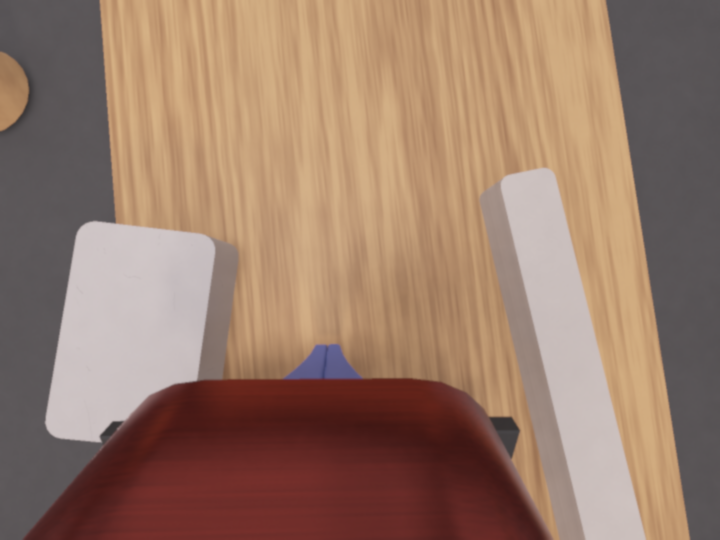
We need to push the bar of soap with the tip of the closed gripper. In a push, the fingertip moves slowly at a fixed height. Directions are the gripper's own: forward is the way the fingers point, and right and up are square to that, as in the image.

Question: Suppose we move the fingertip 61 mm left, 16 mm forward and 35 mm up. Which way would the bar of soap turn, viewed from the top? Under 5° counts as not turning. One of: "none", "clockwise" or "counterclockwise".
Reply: counterclockwise

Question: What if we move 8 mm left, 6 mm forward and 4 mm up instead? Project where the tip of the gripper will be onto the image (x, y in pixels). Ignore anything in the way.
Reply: (311, 333)
